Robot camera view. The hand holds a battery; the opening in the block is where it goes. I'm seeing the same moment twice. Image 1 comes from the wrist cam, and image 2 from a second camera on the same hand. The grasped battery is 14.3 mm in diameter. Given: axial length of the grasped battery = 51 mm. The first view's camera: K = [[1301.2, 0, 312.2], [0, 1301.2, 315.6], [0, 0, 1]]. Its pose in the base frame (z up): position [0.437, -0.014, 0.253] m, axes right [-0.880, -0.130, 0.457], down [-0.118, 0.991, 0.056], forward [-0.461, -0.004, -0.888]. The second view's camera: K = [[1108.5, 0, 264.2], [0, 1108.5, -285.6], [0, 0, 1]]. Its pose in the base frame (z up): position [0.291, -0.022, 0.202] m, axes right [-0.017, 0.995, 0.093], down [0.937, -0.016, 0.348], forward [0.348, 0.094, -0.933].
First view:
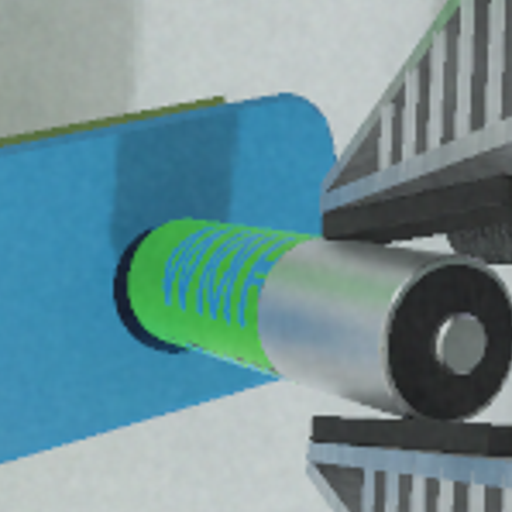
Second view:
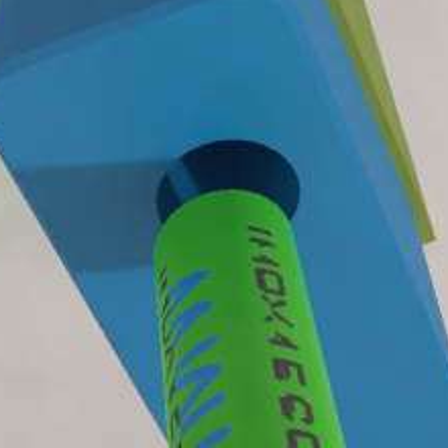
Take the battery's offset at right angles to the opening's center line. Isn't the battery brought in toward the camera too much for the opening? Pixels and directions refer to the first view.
Yes

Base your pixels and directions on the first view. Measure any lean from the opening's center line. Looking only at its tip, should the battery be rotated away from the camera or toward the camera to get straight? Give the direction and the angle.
Away from the camera, 4.7°

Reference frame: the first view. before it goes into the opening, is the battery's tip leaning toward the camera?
yes
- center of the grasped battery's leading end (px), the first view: (185, 281)
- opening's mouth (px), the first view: (175, 288)
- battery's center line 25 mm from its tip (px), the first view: (297, 306)
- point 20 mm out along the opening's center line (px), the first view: (245, 295)
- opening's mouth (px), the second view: (228, 197)
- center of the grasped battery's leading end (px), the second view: (223, 246)
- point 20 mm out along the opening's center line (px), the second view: (242, 365)
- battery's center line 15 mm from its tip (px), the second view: (243, 367)
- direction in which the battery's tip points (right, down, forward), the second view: [-0.15, -0.27, 0.95]
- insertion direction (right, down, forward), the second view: [-0.09, -0.35, 0.93]
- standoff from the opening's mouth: 5.4 mm
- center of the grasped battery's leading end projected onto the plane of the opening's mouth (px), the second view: (220, 206)
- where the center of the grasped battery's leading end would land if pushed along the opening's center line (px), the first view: (167, 279)

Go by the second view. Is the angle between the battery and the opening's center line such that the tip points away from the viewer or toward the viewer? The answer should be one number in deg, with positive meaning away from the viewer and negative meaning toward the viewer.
4.6

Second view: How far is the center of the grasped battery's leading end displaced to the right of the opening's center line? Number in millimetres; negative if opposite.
-0.9

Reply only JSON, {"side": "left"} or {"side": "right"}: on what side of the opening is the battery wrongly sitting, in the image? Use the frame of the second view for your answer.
{"side": "left"}
